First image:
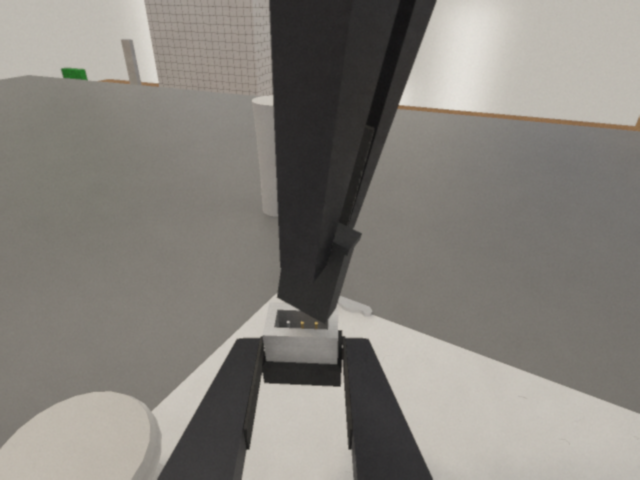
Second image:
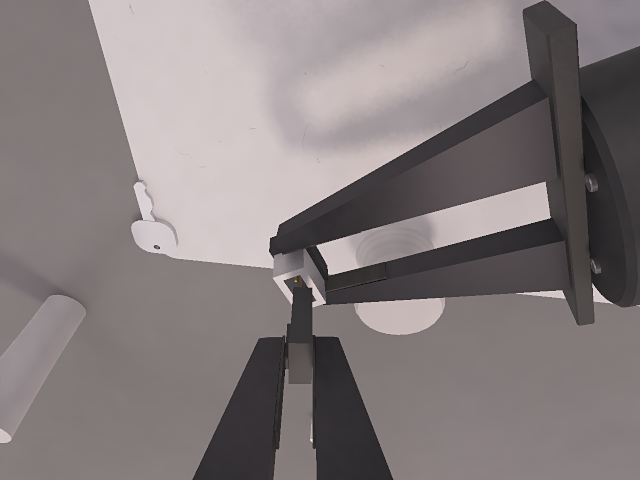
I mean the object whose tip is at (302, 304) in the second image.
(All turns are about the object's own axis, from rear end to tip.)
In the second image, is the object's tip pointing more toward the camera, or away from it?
Away
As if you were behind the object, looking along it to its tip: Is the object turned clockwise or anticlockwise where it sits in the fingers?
Clockwise
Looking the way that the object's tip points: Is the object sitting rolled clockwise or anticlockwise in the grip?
Clockwise
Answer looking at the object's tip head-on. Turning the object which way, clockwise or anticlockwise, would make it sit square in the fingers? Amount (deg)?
2° clockwise
